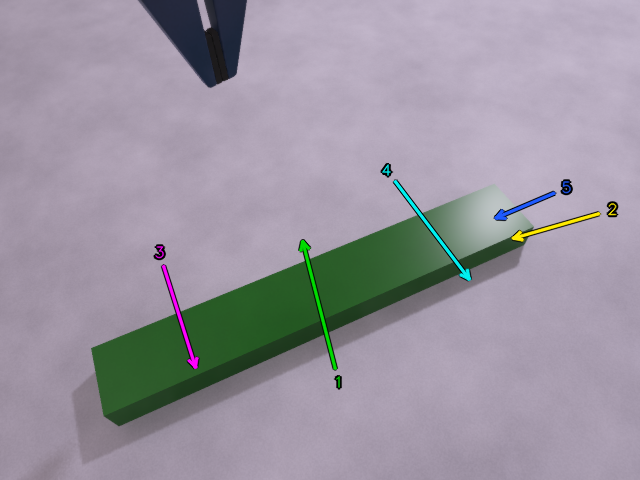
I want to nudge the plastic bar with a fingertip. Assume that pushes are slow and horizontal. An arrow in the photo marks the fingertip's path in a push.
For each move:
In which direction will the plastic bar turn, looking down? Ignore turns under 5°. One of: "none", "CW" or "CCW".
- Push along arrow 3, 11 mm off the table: CCW
